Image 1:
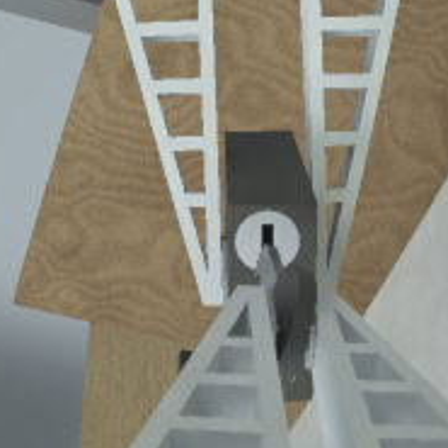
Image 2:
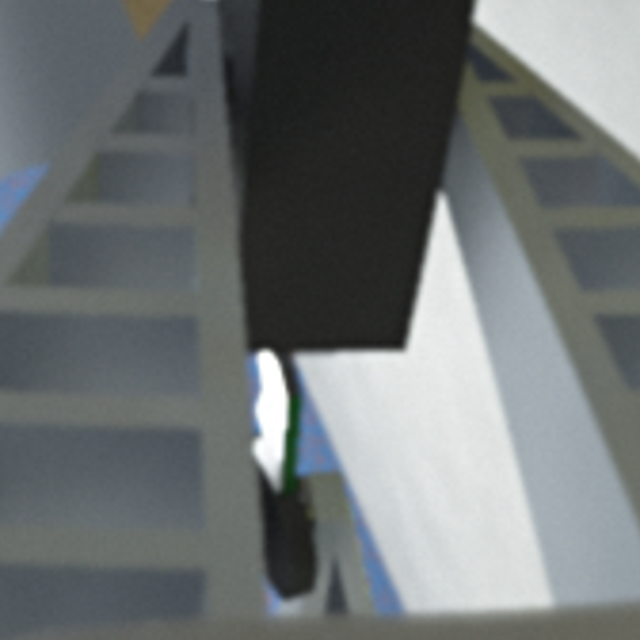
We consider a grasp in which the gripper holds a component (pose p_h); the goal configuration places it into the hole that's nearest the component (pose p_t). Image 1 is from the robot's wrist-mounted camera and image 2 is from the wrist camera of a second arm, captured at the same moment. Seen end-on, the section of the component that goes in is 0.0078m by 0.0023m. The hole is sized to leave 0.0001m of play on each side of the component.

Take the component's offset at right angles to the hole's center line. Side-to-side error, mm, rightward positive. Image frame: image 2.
-1.2 mm

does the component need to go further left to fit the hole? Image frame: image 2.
no

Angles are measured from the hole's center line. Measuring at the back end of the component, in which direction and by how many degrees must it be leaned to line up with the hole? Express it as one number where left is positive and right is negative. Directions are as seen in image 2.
+3°

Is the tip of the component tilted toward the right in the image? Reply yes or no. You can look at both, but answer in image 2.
no
